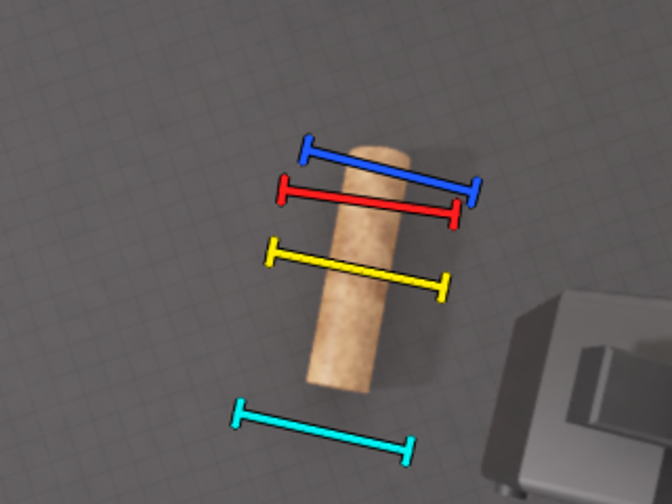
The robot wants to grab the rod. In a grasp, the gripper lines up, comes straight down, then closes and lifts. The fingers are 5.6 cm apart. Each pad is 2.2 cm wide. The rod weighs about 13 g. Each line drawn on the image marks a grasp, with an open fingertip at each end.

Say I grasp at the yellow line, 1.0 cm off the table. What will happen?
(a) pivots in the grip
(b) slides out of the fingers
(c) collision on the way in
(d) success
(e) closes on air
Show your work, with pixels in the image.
Open fingertips: (271, 251) and (443, 287)
Way in: clear.
The fingers overlap it by 0.9 cm from their tips.
Width at the pads: 1.8 cm
Once gripped, the pads press on it about 5° from head-on.
Weight: about 13 g
Center of mass: (358, 271), 0.0 cm horizontally from the middle of where it's gripped
The pads can hold that.
Answer: d
